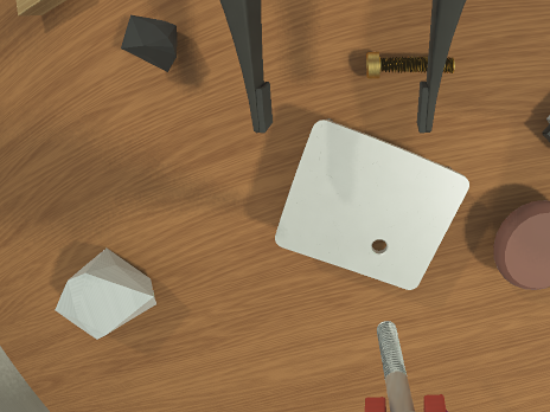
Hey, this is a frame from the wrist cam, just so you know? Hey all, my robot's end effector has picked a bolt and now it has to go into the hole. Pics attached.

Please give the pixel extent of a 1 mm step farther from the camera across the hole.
1.6
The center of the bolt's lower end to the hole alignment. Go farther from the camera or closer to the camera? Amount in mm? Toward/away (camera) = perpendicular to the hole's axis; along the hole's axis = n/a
0.5 mm closer
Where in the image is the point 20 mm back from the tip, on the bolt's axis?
[392, 361]
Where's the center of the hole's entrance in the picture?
[379, 247]
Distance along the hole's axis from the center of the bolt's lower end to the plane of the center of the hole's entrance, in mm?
77.8 mm
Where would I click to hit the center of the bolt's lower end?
[386, 328]
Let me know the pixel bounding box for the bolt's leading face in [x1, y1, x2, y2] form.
[376, 320, 395, 335]
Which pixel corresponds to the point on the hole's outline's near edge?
[378, 240]
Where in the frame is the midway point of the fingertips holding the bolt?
[404, 403]
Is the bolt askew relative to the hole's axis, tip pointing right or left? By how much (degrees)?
4° left
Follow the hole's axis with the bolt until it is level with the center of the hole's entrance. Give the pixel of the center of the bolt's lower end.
[380, 248]
